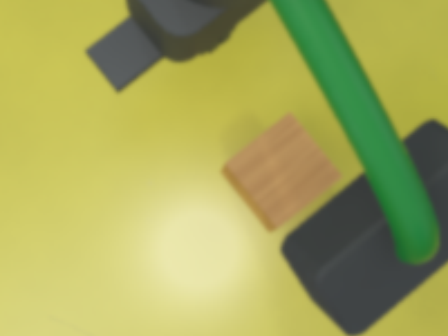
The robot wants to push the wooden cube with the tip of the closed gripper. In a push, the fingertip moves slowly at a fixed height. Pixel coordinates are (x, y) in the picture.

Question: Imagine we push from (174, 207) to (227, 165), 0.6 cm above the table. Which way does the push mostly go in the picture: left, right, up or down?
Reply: right

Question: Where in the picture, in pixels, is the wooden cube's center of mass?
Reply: (279, 174)

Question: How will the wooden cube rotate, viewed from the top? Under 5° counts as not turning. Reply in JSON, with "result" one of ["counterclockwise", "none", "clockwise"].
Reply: {"result": "clockwise"}
